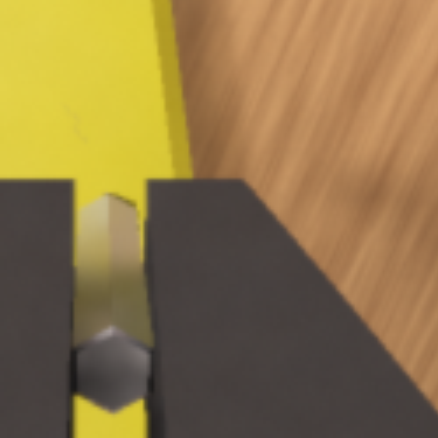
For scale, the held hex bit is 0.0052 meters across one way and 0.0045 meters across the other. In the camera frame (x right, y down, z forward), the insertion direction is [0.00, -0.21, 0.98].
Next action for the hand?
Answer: Swing the held hex bit's rear end 3° down in the image, pivoting on its tip. Turn it 8° counterclockwise, as seen from its rear end. Shift the held hex bit 0.0006 m right and 0.0047 m down in the image. Then push it straight in.
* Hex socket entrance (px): [112, 220]
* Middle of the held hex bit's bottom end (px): [107, 224]
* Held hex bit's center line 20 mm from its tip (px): [110, 291]
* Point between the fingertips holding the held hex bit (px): [109, 254]
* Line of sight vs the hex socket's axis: 16°
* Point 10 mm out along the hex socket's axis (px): [114, 251]
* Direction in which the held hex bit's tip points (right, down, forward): [0.00, -0.16, 0.99]
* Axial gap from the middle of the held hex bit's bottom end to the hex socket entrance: 0.0182 m
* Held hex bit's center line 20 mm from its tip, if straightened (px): [110, 306]
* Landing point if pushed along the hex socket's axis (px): [106, 171]
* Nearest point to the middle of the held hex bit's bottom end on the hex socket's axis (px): [115, 280]
